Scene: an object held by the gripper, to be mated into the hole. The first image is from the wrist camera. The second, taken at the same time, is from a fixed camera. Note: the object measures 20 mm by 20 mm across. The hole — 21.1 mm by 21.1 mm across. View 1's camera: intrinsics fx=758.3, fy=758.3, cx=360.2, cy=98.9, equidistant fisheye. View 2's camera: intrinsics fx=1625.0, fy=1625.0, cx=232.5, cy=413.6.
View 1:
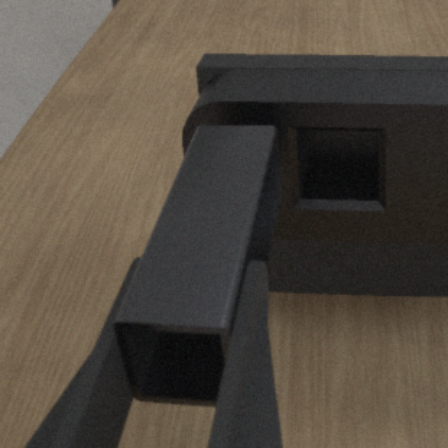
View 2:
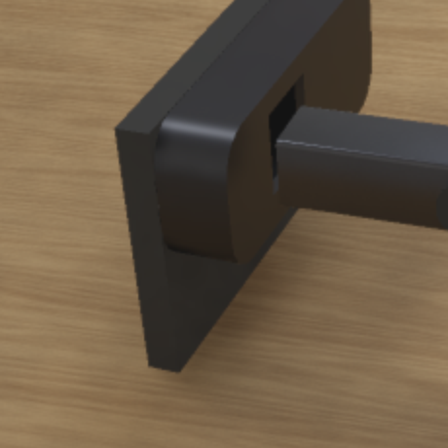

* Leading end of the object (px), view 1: [239, 161]
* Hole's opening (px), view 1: [337, 170]
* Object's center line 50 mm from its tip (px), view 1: [199, 292]
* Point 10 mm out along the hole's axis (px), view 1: [334, 190]
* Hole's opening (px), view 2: [288, 133]
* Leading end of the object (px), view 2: [291, 155]
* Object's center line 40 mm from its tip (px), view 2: [437, 176]
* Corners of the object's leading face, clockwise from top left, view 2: [302, 103], [306, 168], [280, 207], [275, 141]
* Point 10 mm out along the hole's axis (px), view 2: [321, 138]
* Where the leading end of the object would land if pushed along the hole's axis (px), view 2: [253, 149]
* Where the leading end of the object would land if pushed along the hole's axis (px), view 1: [247, 140]

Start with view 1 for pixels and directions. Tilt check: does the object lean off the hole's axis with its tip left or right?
Left

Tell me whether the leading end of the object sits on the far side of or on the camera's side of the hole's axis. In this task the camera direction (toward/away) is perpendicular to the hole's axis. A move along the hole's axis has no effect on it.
Camera's side

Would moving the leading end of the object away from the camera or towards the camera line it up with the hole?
Away

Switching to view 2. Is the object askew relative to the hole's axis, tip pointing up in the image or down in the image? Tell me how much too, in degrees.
Down, 1°
